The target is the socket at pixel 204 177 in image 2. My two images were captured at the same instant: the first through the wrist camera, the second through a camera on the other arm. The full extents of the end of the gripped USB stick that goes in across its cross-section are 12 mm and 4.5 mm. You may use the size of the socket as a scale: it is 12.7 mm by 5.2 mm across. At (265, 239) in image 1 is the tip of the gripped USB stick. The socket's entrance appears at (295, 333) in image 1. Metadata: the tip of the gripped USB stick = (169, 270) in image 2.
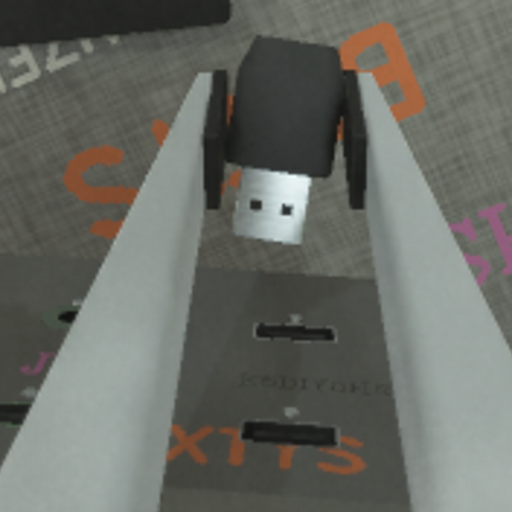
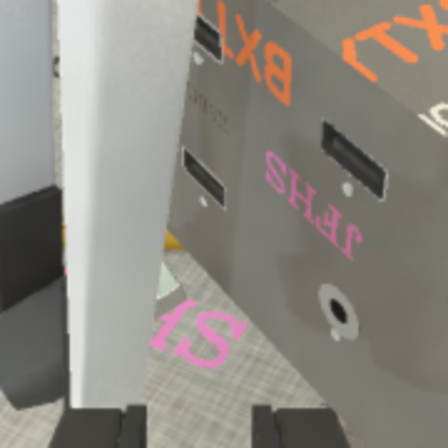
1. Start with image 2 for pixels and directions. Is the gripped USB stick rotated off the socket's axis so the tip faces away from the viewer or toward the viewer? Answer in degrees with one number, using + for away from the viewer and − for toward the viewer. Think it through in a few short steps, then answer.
If it were straight, the gripped USB stick would be seen about 71° from end-on
It's seen about 85° from end-on
Its rear end leans 85 - 71 = 14° away from the viewer, so its tip points toward the viewer
So: -14
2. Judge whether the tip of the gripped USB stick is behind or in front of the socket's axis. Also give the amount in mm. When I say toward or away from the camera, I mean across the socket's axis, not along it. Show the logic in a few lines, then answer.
Image 2: tip at (169, 270), socket at (204, 177)
Image 1: tip at (265, 239), socket at (295, 333)
Let g be the gap along the axis, d the offset away from image 2's camera, and s the offset downward in image 2
s ≈ 11.6 mm
In image 2 it looks 12.3 mm out along the axis: 0.92 g + 0.39 d - 0.01 s = 12.3
In image 1 it looks -6.0 mm across the axis (right is positive): 0.65 d - 0.76 s = -6.0
Solving: g = 11.7 mm, d = 4.3 mm
So: 4.3 mm behind
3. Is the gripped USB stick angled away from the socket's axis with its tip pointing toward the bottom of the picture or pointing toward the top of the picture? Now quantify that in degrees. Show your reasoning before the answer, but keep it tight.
Tip at (169, 270)
30 mm back along its center line: (17, 363)
If it were straight, that would be at (12, 350)
The difference has a component of 15.8 px toward the bottom of the picture
At about 6.07 px/mm, that's 15.8 / 6.07 = 2.6 mm
Its rear end leans asin(2.6 / 30) = 5° that way, so its tip points toward the top of the picture
So: 5 degrees up
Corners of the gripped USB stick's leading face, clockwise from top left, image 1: (231, 232), (300, 243), (301, 246), (230, 235)
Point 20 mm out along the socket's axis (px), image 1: (303, 217)
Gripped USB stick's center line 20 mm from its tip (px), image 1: (284, 123)
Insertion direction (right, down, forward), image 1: [-0.06, 0.97, 0.25]
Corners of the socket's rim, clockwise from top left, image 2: (183, 146), (224, 187), (225, 209), (185, 168)
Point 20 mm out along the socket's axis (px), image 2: (103, 225)
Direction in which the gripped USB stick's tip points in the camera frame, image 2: [0.85, -0.51, 0.13]
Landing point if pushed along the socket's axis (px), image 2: (225, 242)
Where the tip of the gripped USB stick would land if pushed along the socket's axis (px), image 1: (262, 302)
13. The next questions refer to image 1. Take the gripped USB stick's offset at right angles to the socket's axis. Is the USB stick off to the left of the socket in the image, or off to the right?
It's off to the left.
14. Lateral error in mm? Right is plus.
-5.8 mm
